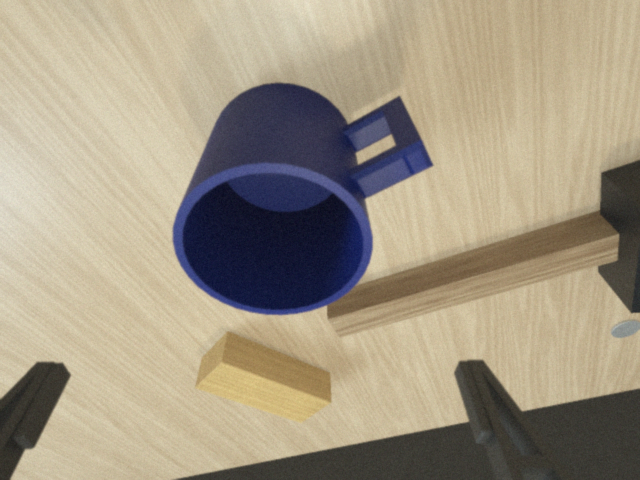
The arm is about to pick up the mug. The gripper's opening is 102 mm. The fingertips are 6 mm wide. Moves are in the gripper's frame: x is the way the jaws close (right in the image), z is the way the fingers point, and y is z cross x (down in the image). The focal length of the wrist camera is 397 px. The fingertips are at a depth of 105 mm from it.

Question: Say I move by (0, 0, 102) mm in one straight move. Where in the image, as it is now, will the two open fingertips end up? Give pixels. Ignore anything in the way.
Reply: (171, 170) and (392, 173)

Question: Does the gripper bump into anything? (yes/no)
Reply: no
